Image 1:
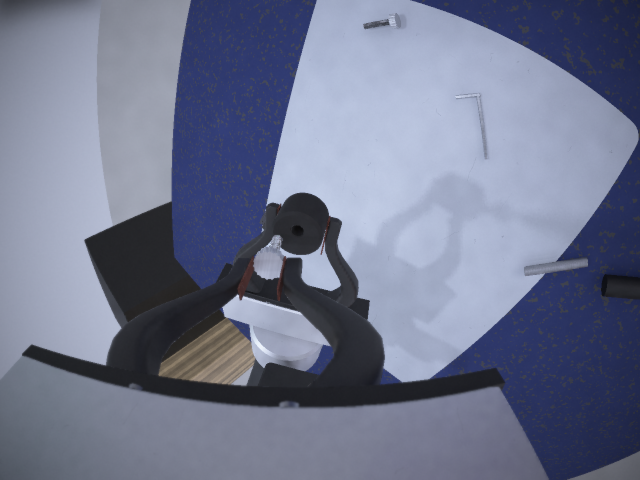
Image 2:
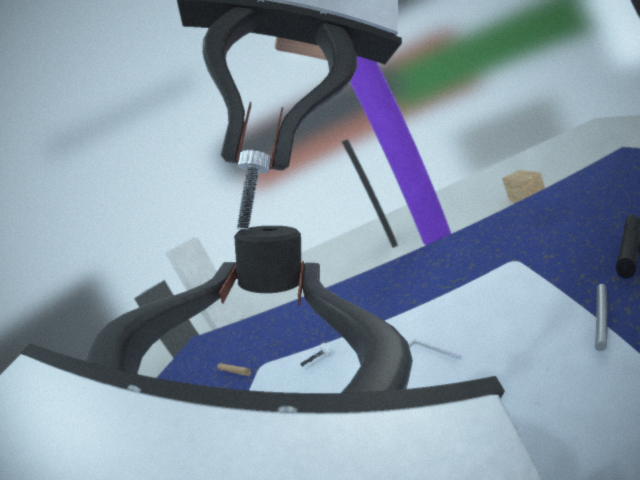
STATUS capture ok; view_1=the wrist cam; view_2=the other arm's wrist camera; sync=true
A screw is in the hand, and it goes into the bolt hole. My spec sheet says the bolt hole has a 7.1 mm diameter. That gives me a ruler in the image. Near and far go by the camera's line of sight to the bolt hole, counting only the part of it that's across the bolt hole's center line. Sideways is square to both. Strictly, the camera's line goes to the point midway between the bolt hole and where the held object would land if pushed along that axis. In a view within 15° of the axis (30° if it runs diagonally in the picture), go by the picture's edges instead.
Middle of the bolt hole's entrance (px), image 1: [297, 231]
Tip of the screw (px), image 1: [277, 239]
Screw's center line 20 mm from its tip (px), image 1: [272, 254]
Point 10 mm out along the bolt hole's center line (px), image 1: [292, 242]
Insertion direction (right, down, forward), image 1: [0.17, -0.58, 0.79]
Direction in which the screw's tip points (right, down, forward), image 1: [-0.01, -0.36, 0.93]
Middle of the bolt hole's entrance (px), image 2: [269, 229]
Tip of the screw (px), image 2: [242, 229]
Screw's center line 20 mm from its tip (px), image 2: [250, 184]
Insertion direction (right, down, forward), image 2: [0.00, 0.97, 0.22]
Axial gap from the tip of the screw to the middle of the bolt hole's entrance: 1.4 mm
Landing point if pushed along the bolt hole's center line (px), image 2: [242, 232]
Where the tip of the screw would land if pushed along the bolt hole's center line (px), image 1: [277, 238]
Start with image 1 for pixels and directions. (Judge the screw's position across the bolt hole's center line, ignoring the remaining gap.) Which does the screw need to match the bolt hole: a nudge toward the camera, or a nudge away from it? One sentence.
It needs a nudge toward the camera.
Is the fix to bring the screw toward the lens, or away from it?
Toward the lens, 10.2 mm.
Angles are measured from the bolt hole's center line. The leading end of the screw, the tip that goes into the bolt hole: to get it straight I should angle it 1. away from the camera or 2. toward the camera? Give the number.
2
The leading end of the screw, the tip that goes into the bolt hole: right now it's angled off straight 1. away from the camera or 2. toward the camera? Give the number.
1
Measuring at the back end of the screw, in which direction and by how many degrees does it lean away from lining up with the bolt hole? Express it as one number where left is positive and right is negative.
-3°
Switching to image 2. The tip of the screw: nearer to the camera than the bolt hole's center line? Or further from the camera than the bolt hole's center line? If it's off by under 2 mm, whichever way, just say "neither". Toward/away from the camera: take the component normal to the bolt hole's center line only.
Nearer
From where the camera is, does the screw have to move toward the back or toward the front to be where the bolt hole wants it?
back
